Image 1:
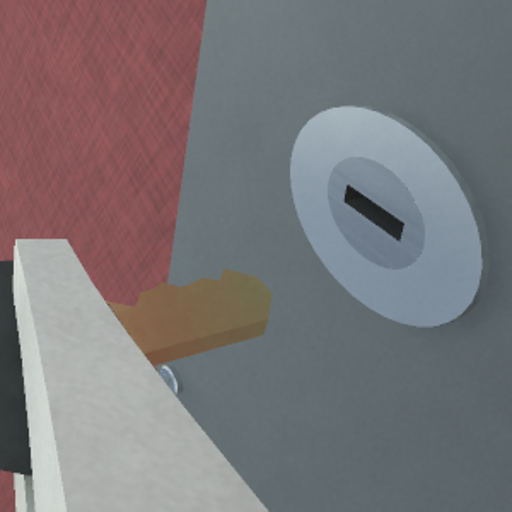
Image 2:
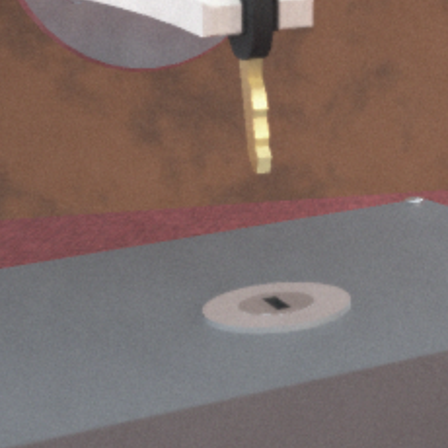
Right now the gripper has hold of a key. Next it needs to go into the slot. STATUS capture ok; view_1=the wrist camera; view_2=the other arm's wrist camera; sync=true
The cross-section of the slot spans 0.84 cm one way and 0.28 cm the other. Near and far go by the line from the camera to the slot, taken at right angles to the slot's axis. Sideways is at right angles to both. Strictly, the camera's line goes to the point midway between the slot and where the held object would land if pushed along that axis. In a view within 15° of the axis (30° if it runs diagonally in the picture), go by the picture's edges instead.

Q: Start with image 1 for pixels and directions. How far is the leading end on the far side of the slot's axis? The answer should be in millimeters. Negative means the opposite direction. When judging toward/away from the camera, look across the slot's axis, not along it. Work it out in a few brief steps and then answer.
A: Image 1: leading end at (262, 292), slot at (372, 211)
Image 2: leading end at (261, 172), slot at (276, 303)
Let g be the gap along the axis, d the offset away from image 1's camera, and s the offset downward in image 1
s ≈ 5.5 mm
In image 1 it looks 14.2 mm out along the axis: 0.72 g + 0.69 d - 0.02 s = 14.2
In image 2 it looks 23.5 mm out along the axis: 0.96 g - 0.11 d + 0.27 s = 23.5
Solving: g = 22.6 mm, d = -2.8 mm
So: -2.8

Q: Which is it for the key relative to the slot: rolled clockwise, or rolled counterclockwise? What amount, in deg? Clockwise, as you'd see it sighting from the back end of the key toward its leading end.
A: Clockwise, 5°

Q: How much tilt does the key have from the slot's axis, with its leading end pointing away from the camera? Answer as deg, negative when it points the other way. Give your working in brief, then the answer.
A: Leading end at (262, 292)
30 mm back along its center line: (24, 354)
If it were straight, that would be at (24, 354)
The difference has a component of 0.0 px toward the camera
At about 3.27 px/mm, that's 0.0 / 3.27 = 0.0 mm
Its back end leans asin(0.0 / 30) = 0° that way
So: 0
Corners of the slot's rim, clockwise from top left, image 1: (347, 183), (404, 223), (400, 242), (343, 201)
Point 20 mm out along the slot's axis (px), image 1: (245, 241)
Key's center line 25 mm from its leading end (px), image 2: (248, 22)
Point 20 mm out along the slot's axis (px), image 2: (266, 193)
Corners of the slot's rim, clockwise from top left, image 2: (261, 299), (275, 296), (291, 307), (277, 310)
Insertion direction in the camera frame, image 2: [0.08, 0.91, 0.40]
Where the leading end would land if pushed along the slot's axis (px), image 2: (272, 293)
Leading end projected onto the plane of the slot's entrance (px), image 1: (413, 252)

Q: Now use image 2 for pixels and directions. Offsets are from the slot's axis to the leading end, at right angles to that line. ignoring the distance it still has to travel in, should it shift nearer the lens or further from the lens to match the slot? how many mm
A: nearer the lens, 6.2 mm
